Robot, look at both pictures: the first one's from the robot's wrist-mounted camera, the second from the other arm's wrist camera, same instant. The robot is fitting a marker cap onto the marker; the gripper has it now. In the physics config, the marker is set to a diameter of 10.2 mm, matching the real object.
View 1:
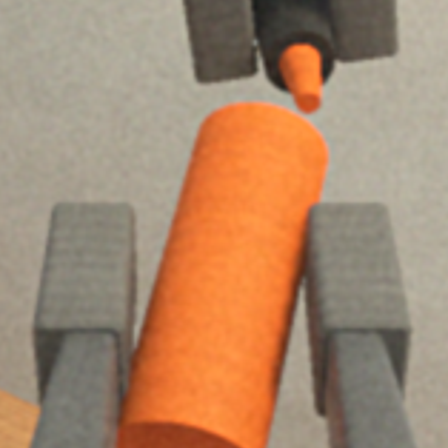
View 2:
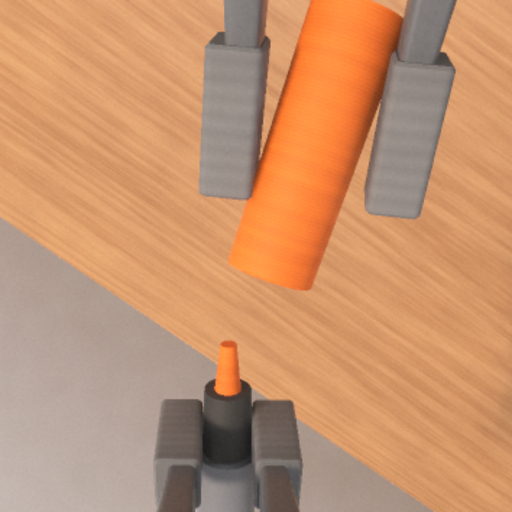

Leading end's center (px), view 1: [262, 148]
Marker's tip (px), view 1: [308, 103]
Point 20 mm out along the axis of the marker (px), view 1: [330, 199]
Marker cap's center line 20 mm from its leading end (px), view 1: [226, 292]
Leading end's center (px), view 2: [269, 276]
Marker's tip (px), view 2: [228, 344]
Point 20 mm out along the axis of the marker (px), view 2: [230, 237]
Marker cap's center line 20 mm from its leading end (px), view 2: [311, 152]
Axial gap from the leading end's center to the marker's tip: 15.1 mm
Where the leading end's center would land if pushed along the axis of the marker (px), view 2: [265, 356]
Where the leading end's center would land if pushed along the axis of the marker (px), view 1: [250, 77]

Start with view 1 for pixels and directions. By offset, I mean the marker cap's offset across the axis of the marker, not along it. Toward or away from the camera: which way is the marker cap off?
Toward the camera

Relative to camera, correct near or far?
Far

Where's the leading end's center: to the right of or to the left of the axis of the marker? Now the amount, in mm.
6.2 mm left

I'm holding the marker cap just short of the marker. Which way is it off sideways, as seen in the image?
Left.

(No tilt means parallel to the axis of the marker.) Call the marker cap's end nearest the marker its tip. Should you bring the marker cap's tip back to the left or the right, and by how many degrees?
The left, 18°

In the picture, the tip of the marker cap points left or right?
right

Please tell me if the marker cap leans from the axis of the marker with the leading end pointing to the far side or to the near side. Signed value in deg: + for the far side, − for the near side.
-12
